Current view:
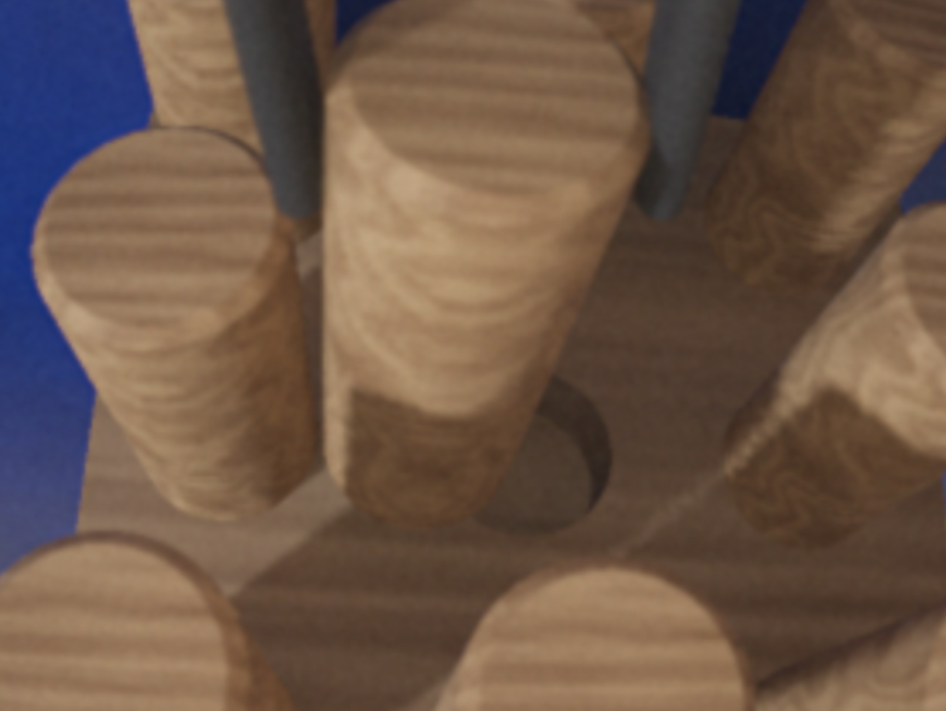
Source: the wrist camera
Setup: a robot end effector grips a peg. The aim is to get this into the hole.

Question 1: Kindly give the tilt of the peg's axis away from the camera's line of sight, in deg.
23°
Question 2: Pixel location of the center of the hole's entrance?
(524,450)
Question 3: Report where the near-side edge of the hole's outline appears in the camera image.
(503,533)
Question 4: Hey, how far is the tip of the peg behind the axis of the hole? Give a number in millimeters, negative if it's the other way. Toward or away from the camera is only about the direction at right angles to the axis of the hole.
-6
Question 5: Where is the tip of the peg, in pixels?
(417,444)
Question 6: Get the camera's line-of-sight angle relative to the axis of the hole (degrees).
22°
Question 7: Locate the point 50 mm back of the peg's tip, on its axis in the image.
(457,253)
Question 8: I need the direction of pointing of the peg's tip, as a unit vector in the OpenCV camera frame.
[-0.11, 0.33, 0.94]
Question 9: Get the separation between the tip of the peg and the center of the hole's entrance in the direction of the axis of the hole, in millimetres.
6 mm
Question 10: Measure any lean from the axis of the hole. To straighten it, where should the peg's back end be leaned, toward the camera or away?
It should be leaned toward the camera.
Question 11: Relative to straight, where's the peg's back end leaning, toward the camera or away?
It's leaning away from the camera.
